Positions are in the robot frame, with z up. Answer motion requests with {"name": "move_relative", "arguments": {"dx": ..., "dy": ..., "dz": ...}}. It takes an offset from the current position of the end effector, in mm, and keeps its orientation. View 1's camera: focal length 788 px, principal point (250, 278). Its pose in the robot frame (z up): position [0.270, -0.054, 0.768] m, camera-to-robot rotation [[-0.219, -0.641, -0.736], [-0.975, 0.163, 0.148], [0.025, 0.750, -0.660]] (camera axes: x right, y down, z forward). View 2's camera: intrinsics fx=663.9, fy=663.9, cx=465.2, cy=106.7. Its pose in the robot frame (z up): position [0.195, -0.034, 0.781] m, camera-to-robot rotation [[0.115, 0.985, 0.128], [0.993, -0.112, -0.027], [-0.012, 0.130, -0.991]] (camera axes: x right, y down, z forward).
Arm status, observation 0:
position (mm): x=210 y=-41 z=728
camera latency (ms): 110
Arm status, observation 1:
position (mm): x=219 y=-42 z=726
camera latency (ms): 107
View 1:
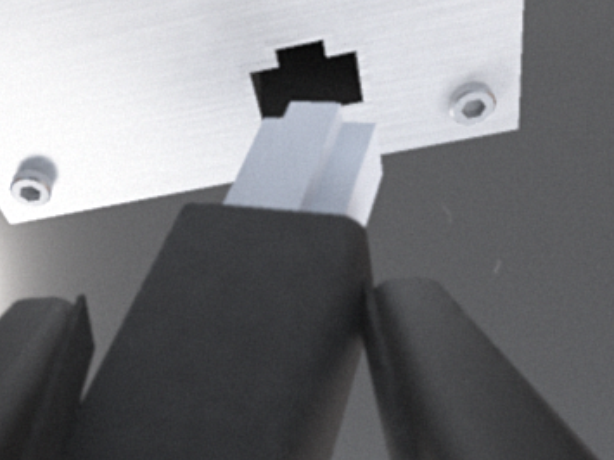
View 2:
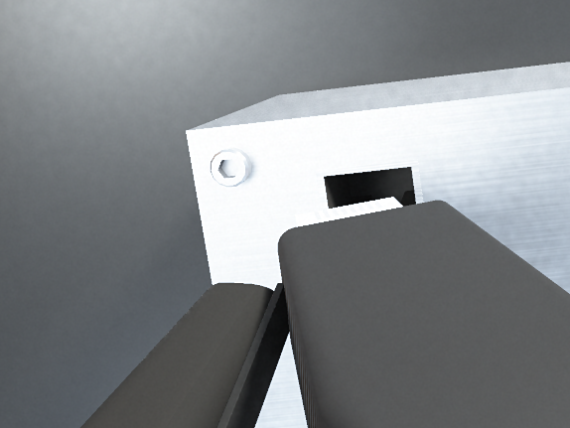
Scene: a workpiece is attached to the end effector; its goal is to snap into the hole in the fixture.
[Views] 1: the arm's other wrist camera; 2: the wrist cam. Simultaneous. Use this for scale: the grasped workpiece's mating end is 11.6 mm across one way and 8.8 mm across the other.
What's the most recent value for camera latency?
107 ms

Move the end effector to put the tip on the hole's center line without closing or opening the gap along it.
{"name": "move_relative", "arguments": {"dx": -1, "dy": 1, "dz": 0}}

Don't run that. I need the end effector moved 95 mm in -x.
{"name": "move_relative", "arguments": {"dx": -95, "dy": 0, "dz": 0}}

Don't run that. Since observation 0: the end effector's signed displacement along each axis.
x=9 y=-1 z=-2
